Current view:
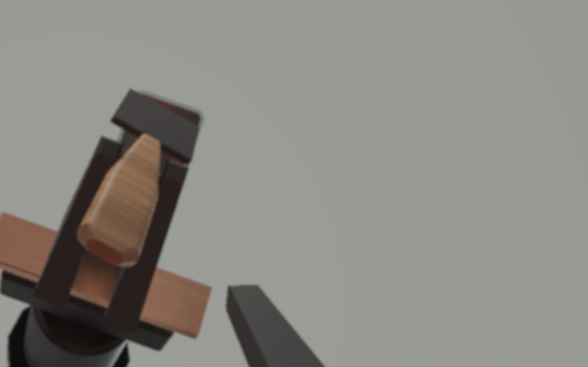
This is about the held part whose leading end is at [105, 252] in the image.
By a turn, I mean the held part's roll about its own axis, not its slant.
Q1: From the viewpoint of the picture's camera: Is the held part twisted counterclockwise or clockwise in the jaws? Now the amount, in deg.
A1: clockwise, 9°
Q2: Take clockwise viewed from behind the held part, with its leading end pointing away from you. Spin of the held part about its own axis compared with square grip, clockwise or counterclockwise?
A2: counterclockwise
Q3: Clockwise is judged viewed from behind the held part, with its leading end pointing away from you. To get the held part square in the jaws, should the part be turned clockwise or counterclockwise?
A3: clockwise
